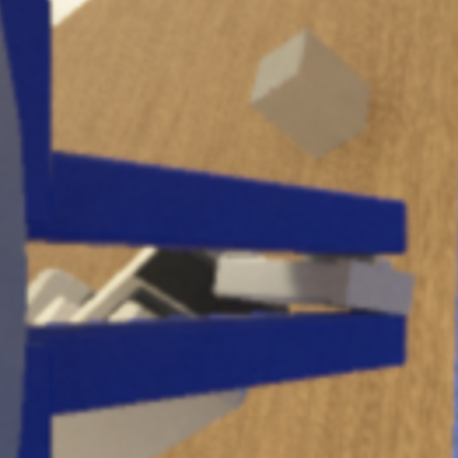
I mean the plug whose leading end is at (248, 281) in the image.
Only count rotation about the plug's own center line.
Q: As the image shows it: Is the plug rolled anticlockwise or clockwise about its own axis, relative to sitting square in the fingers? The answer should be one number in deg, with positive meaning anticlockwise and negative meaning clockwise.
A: -7

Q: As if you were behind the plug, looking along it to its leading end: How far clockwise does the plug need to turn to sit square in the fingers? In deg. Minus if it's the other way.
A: -7

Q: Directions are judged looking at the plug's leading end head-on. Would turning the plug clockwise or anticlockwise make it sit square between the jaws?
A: Clockwise
